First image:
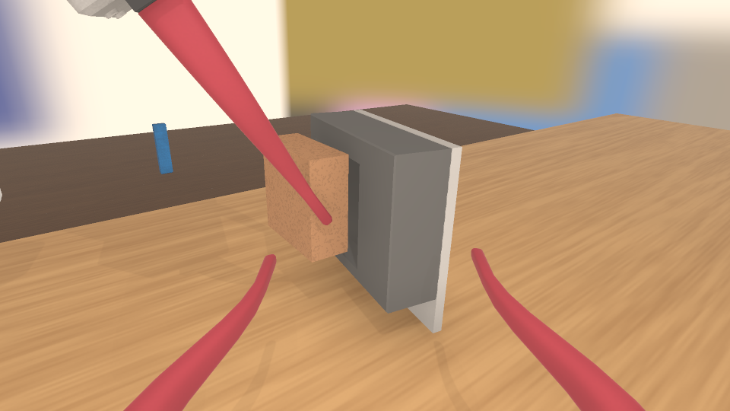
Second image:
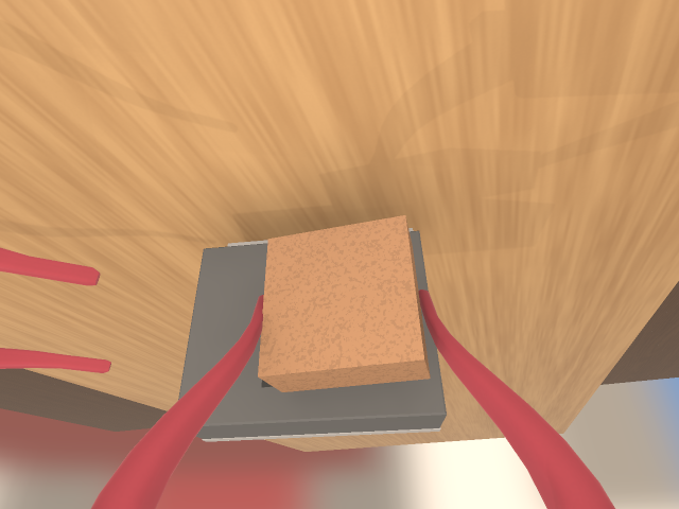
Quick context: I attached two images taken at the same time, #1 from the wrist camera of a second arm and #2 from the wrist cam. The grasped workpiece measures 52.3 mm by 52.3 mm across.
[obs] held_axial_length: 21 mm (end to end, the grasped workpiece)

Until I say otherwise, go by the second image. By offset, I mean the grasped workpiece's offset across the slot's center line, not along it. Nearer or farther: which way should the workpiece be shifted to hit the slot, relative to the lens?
Farther
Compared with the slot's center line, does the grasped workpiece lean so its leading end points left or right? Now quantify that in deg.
right, 8°
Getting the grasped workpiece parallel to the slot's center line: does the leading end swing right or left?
left
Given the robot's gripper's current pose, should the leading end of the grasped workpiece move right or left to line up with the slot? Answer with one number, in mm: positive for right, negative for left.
-4.8
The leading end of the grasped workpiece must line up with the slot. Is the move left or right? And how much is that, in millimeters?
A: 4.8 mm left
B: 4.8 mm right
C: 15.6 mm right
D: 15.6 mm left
A
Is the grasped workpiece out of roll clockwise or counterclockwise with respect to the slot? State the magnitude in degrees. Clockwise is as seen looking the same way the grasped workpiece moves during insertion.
0°
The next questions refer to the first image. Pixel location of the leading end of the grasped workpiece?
(321, 190)
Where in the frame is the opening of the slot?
(335, 200)
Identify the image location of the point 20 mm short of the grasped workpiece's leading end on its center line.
(288, 196)
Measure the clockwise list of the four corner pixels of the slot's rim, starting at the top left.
(315, 137), (359, 164), (357, 269), (317, 227)
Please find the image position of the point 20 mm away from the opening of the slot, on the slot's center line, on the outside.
(300, 205)
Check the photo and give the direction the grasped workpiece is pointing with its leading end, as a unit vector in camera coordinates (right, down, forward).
[0.81, -0.21, 0.55]
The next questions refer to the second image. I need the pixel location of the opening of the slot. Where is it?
(336, 310)
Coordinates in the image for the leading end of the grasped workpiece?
(350, 315)
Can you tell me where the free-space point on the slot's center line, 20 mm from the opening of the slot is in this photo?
(330, 288)
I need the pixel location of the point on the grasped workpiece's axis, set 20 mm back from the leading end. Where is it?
(336, 292)
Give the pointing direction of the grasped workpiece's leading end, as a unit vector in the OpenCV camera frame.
[0.26, 0.50, 0.83]
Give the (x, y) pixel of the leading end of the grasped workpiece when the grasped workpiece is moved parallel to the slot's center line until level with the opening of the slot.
(352, 321)
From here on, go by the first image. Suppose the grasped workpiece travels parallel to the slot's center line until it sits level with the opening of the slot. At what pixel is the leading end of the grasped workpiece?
(331, 188)
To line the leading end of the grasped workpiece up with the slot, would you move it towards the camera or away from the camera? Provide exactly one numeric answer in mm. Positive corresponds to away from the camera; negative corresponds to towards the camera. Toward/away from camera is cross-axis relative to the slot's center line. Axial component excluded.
-3.7
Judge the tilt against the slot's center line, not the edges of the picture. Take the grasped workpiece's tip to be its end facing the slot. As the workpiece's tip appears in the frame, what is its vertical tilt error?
Tip tilted up
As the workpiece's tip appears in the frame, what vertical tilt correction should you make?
Tip tilted down
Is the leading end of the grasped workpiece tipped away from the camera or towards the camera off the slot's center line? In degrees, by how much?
away, 8°
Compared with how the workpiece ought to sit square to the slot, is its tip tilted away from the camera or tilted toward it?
Away from the camera
